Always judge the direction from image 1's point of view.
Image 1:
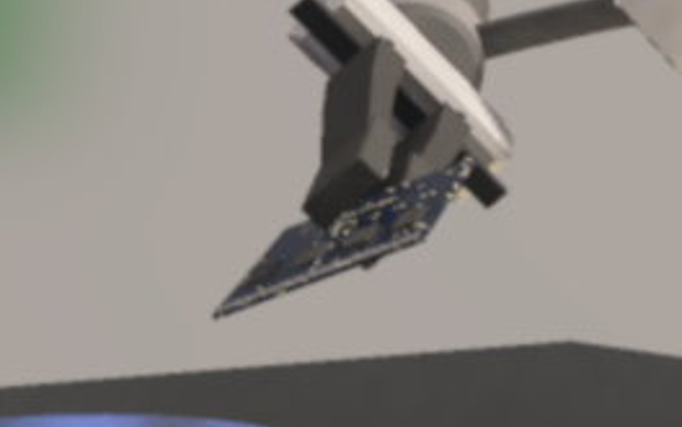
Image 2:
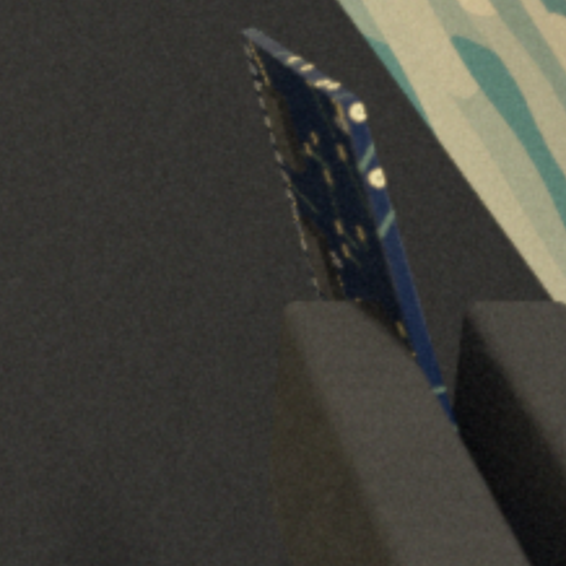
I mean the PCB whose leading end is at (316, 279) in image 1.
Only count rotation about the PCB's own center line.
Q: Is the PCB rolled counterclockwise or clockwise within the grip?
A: clockwise
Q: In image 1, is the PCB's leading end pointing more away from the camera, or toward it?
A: toward
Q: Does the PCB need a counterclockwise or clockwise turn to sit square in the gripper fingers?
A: counterclockwise
